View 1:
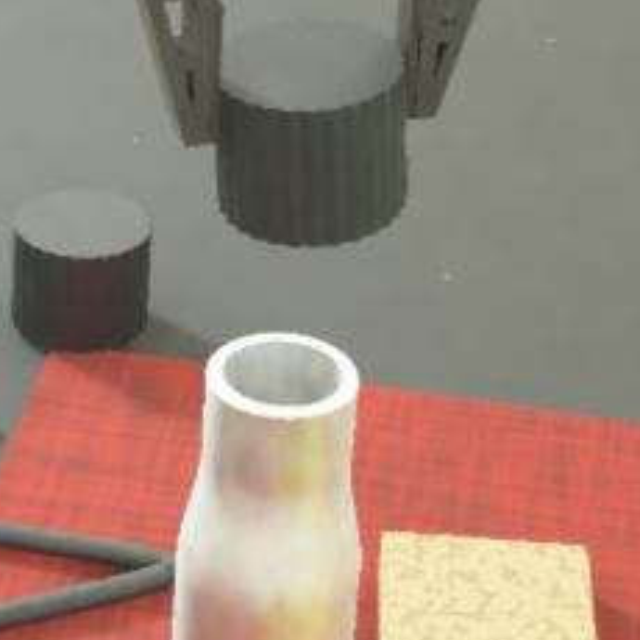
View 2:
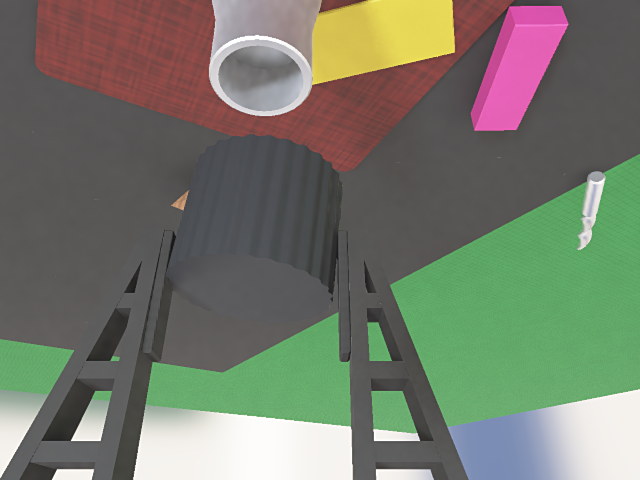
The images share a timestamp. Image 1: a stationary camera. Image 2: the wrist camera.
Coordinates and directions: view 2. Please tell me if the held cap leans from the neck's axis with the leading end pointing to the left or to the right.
right
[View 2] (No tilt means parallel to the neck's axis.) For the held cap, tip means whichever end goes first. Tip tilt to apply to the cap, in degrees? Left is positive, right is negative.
+6°
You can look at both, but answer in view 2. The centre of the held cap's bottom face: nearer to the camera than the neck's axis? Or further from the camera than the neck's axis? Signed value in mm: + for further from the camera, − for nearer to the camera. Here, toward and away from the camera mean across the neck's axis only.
-2.6
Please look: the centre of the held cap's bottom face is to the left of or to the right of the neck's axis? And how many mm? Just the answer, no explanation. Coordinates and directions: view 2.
3.8 mm right
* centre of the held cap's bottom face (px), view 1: (312, 197)
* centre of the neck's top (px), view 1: (283, 373)
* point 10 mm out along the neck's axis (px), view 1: (286, 331)
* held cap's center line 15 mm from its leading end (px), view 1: (310, 130)
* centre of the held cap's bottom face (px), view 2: (269, 184)
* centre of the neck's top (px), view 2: (261, 80)
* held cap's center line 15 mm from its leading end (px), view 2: (260, 235)
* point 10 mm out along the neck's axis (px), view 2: (259, 105)
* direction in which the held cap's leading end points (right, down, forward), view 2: [0.09, -0.87, 0.49]
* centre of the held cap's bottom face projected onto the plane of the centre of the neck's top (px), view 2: (274, 75)
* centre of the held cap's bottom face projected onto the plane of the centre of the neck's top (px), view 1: (298, 365)
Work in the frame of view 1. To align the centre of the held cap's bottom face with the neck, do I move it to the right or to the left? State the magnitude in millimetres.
3.0 mm left
